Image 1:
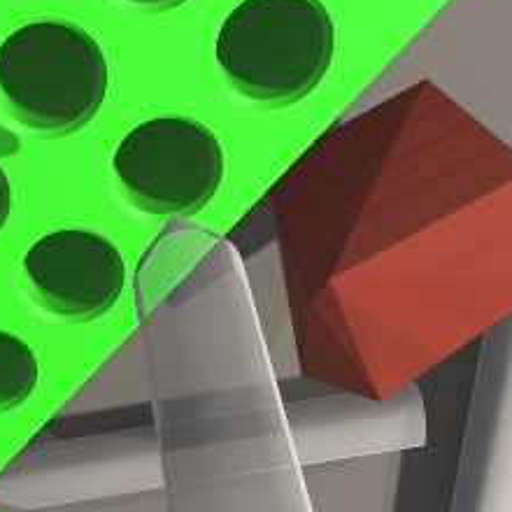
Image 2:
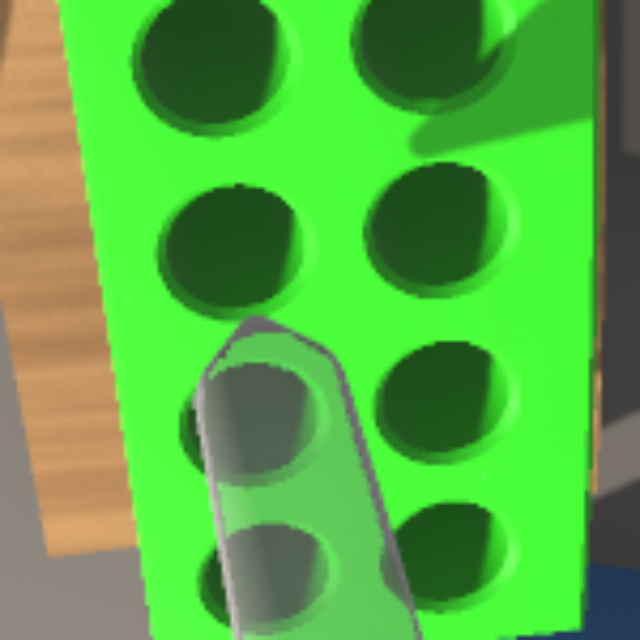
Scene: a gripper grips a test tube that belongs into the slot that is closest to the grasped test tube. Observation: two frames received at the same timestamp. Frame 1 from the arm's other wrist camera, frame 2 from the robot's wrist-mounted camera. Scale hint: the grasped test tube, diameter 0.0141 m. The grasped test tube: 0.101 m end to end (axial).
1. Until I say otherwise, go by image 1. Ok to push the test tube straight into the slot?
Yes. It's lined up and straight, so guide it straight in.
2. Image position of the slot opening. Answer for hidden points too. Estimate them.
(164, 170)
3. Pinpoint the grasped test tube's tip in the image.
(177, 229)
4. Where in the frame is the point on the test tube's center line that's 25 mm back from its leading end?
(200, 333)
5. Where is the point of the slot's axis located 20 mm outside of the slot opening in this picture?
(179, 241)
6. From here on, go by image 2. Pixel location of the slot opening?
(237, 251)
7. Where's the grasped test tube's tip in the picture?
(255, 330)
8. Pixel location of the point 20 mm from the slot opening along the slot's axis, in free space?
(260, 347)
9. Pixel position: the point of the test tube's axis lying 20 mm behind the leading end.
(282, 442)
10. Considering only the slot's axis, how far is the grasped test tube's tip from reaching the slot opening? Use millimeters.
16.7 mm
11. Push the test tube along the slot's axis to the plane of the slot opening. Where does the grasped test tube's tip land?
(237, 252)
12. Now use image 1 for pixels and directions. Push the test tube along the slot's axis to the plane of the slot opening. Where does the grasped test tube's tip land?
(164, 170)
